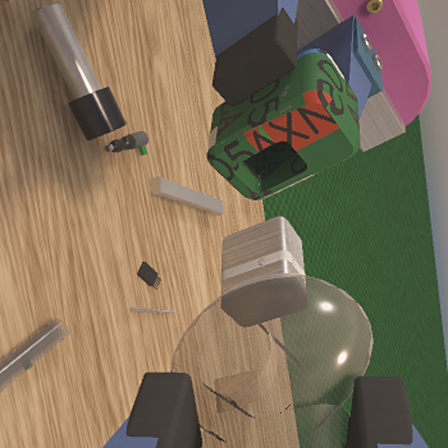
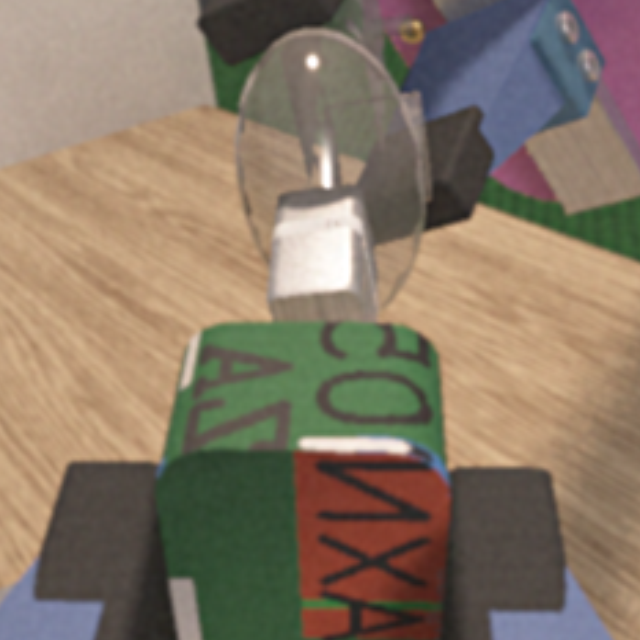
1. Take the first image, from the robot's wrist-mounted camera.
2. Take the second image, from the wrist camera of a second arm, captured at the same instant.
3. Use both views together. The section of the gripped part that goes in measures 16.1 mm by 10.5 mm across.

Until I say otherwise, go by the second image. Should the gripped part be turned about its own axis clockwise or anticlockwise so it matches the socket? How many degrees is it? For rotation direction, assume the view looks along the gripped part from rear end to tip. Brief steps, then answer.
Across its tip, its midline runs from [280, 348] to [367, 339]
Matched to the socket, that would run from [279, 343] to [367, 344]
So it's rolled about 9° clockwise
=> anticlockwise, 9 deg
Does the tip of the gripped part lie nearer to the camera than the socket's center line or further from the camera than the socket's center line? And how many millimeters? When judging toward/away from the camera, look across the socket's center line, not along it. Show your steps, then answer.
The second image: tip at [323, 343], socket at [301, 496]
The first image: tip at [261, 239], socket at [269, 168]
Let g be the gap along the axis, d the offset away from the second image's camera, and s the offset to the right in the second image
s ≈ 1.2 mm
In the second image it looks 17.0 mm out along the axis: 0.73 g - 0.69 d + 0.01 s = 17.0
In the first image it looks 15.6 mm out along the axis: 0.69 g + 0.49 d - 0.53 s = 15.6
Solving: g = 23.4 mm, d = 0.2 mm
=> further, 0.2 mm
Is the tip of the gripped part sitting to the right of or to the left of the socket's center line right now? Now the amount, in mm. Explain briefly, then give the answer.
Tip at [323, 343], socket at [301, 496]
Gap along the axis ≈ 23.4 mm
Pushed straight in, it lands at [314, 497]
Its miss has a component of 12.5 px to the right
Scale that way ≈ 10.44 px/mm
Offset = 12.5 / 10.44 = 1.2 mm
=> right, 1.2 mm
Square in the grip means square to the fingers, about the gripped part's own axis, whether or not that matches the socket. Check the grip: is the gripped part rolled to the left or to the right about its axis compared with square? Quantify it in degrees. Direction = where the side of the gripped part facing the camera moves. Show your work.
Across its tip, its midline runs from [280, 348] to [367, 339]
Square in the fingers, that would run from [287, 360] to [360, 326]
So it's rolled about 24° to the right
=> right, 24 deg
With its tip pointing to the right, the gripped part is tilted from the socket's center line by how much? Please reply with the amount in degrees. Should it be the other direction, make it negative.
0
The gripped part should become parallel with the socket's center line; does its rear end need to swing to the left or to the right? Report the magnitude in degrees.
0 deg
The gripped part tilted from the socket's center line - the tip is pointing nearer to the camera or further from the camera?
further
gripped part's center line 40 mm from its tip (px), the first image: [268, 403]
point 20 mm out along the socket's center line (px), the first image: [266, 230]
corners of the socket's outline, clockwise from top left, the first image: [229, 168], [285, 138], [310, 168], [256, 195]
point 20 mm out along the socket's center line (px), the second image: [311, 362]
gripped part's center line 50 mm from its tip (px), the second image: [336, 102]
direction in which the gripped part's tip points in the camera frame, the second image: [-0.05, 0.70, -0.72]
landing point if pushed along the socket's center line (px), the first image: [266, 165]
